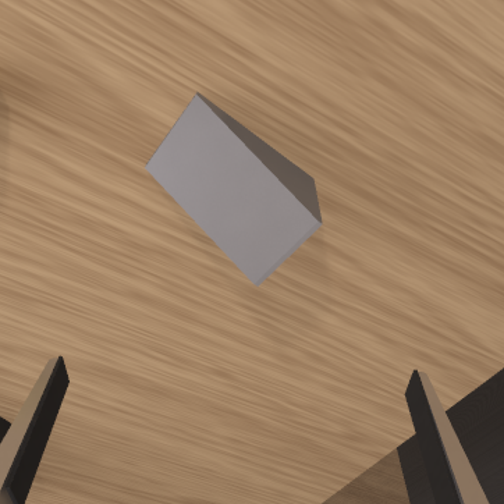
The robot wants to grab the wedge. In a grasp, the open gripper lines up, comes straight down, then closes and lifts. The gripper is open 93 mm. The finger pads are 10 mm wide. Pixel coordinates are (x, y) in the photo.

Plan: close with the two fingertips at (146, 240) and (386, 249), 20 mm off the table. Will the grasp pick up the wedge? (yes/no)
no
